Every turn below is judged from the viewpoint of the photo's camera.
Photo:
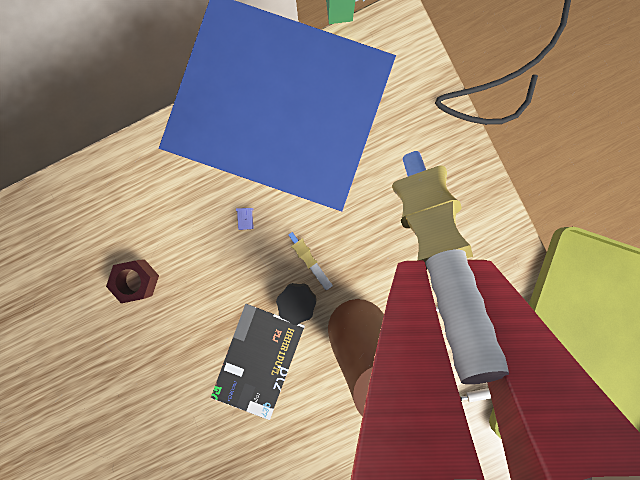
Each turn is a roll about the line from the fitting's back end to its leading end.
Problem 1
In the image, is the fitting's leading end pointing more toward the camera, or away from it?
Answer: away

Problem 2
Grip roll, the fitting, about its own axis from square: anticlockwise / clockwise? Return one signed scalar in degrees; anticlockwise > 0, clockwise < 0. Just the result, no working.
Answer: 24

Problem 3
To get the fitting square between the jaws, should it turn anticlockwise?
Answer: no
